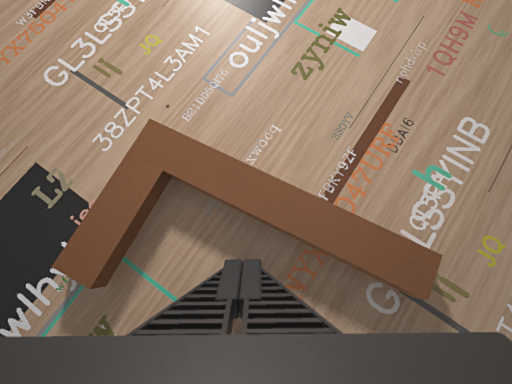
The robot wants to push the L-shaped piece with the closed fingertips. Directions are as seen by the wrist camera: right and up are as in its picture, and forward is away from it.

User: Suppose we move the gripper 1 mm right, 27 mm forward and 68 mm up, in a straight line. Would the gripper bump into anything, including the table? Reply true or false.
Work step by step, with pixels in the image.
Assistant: Path of the gripper's tip: (243, 267) to (248, 135)
Height above the table: 7 mm to -2 mm
After 19 mm, a finger hits the L-shaped piece at (260, 219).
Answer: true

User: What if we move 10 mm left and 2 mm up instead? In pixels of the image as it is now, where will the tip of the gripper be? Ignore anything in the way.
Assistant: (222, 263)

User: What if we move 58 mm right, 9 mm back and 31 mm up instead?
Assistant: (376, 201)

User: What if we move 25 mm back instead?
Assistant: (240, 287)

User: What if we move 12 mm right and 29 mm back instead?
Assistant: (274, 291)
